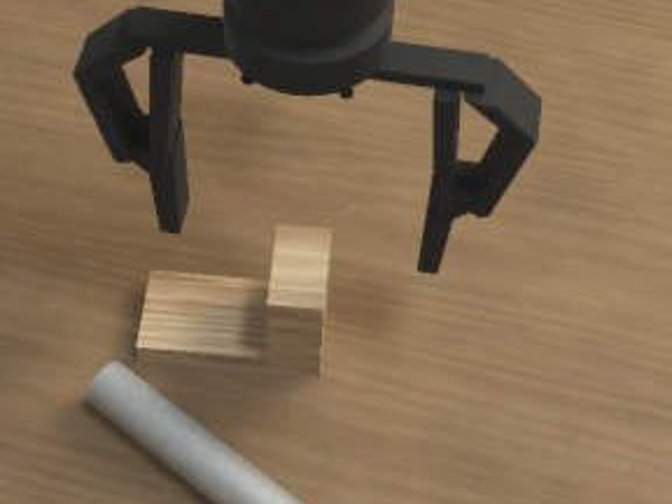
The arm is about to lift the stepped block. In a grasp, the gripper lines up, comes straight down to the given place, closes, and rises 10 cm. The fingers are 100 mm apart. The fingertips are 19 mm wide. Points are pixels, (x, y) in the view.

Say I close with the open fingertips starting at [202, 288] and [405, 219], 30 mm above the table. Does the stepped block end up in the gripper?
No.
